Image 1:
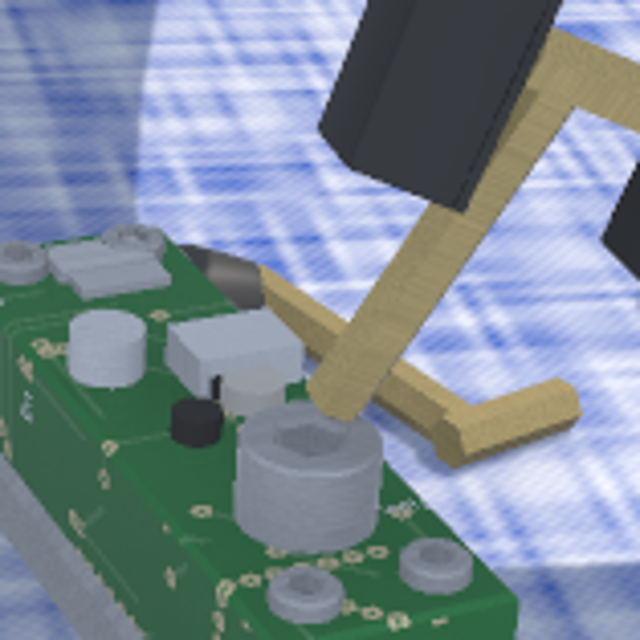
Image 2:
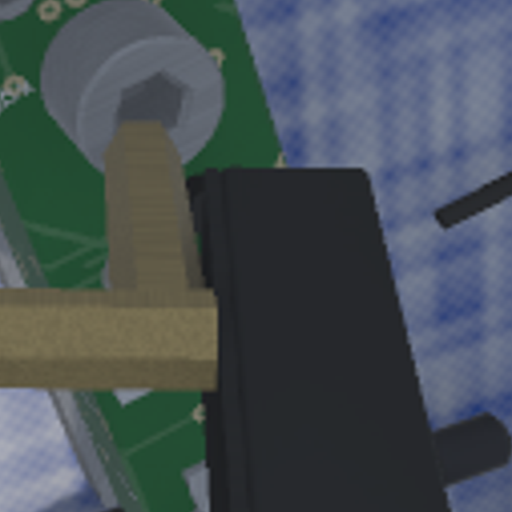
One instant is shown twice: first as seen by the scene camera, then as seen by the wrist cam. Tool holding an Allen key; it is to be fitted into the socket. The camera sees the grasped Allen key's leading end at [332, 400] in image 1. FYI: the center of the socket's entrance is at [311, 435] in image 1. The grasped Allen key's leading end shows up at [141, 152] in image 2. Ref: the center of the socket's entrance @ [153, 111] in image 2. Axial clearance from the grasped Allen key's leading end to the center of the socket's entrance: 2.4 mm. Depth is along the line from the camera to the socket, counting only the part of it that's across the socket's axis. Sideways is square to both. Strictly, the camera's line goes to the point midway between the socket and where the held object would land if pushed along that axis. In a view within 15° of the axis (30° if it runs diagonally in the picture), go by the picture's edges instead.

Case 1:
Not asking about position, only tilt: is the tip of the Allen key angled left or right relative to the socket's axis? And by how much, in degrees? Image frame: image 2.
right, 9°

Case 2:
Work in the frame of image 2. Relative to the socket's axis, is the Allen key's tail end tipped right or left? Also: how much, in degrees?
left, 9°

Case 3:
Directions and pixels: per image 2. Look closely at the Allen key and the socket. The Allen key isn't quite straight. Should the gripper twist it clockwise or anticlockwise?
anticlockwise

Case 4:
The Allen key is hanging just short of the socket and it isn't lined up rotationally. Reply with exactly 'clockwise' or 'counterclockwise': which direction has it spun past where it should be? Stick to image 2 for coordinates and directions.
clockwise

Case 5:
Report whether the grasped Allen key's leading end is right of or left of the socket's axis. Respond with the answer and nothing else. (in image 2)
left

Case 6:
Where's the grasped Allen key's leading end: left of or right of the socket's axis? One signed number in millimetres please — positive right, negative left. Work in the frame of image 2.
-3

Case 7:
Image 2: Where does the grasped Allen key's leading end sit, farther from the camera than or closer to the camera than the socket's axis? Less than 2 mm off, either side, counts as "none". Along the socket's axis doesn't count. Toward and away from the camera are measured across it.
none

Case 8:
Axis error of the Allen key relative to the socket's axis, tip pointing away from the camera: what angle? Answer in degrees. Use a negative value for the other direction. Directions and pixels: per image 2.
24

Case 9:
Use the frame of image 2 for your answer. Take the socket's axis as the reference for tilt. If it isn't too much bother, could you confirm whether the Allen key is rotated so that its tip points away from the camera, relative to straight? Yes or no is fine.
Yes
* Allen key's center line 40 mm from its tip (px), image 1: [563, 66]
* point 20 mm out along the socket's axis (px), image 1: [327, 231]
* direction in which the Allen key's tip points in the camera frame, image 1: [-0.49, 0.65, 0.58]
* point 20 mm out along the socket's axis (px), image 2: [269, 236]
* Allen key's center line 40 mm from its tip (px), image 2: [163, 339]
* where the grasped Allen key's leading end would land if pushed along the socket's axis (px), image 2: [129, 138]
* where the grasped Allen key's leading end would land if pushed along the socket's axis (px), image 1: [330, 424]

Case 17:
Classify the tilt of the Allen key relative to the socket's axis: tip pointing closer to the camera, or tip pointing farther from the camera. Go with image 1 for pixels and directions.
farther

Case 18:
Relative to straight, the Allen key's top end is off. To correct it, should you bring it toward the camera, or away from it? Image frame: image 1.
away
